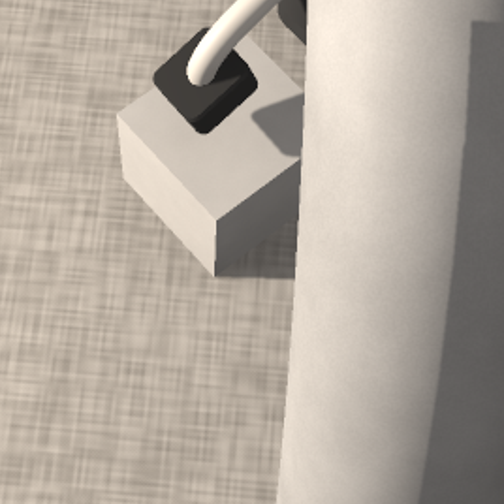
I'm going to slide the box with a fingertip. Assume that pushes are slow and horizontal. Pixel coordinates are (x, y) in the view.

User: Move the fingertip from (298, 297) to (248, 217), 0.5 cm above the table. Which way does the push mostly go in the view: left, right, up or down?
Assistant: up

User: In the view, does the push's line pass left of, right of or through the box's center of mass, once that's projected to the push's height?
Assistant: Through it

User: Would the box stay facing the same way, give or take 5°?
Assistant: Yes
